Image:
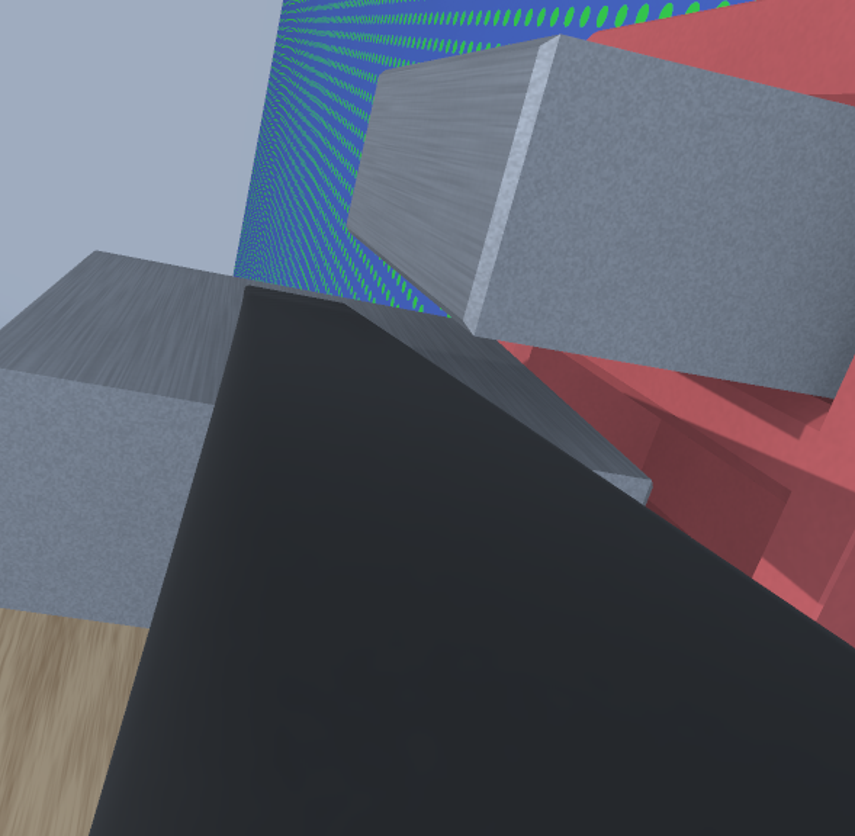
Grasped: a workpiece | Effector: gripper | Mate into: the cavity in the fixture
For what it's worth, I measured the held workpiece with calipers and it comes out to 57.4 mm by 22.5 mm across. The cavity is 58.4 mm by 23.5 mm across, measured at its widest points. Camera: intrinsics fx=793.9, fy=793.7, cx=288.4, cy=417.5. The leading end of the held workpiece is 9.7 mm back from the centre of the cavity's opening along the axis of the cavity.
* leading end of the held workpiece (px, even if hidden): [520, 464]
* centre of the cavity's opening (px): [583, 478]
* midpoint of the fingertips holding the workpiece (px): [271, 411]
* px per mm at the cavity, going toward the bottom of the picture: 7.7
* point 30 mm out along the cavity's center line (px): [362, 445]
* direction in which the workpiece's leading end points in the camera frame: [0.98, 0.17, 0.11]
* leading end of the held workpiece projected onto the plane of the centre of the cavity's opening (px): [590, 474]
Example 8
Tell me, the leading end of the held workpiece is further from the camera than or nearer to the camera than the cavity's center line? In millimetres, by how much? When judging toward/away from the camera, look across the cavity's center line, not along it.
1.5 mm nearer
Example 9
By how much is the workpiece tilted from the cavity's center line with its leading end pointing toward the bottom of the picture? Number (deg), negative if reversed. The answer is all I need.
1
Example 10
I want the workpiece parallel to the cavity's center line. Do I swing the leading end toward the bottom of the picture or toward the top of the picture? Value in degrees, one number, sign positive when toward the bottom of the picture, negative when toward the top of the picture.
-1
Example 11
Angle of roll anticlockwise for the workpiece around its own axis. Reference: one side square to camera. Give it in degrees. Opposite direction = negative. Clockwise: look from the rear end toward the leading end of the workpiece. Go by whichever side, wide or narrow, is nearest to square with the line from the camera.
-20
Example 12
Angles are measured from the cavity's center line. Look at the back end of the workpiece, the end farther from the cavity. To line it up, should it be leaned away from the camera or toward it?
Toward it
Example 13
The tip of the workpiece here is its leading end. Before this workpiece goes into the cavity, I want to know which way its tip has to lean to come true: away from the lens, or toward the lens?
Away from the lens
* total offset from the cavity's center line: 1.6 mm
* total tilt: 4 degrees
